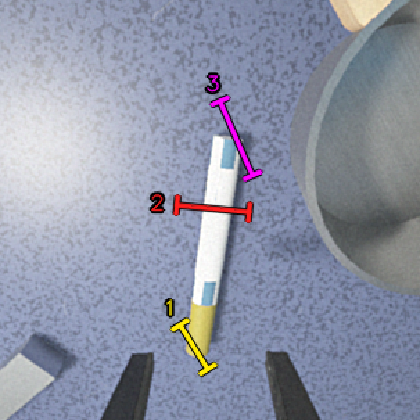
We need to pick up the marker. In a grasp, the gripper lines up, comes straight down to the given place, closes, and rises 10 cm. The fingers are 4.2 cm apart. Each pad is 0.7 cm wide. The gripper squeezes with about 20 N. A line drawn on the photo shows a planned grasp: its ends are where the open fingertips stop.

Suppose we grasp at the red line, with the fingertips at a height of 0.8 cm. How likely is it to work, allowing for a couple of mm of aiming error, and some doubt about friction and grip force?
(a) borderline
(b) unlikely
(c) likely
c
